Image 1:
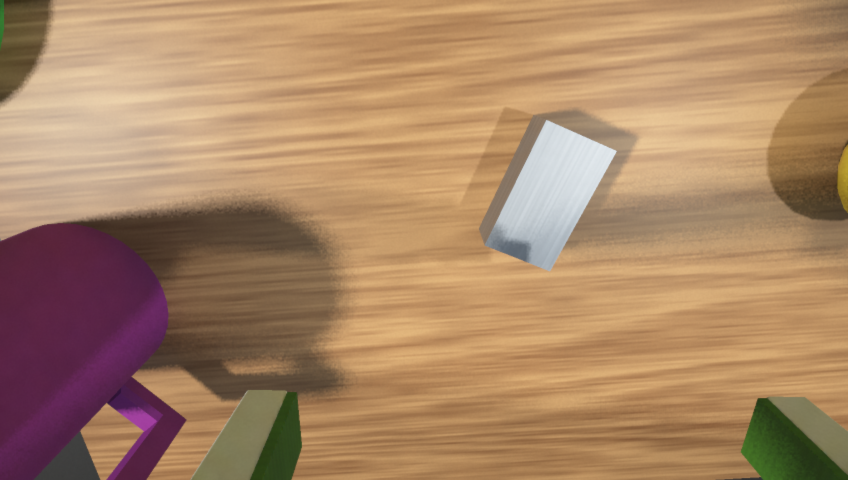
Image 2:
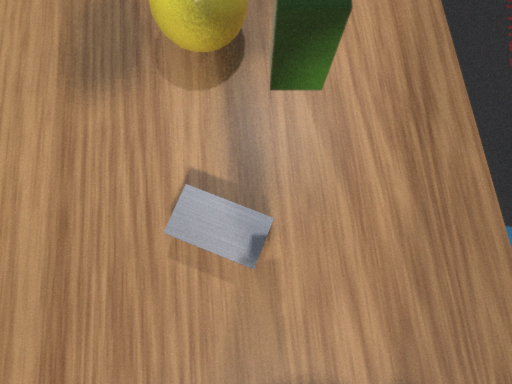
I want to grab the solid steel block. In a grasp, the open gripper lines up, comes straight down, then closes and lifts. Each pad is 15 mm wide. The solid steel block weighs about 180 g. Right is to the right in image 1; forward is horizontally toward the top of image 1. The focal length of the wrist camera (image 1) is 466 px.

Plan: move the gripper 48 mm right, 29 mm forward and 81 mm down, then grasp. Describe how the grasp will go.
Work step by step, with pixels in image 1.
Open fingertips: (485, 194) and (754, 198)
Their height above the table: 13 mm
Way in: clear.
The fingers overlap it by 6 mm from their tips.
Width at the pads: 26 mm
Once gripped, the pads press on it head-on.
Weight: about 180 g
Center of mass: (541, 193), 0 mm horizontally from the middle of where it's gripped
The pads can hold that.
Answer: It's held firmly, and lifts cleanly.
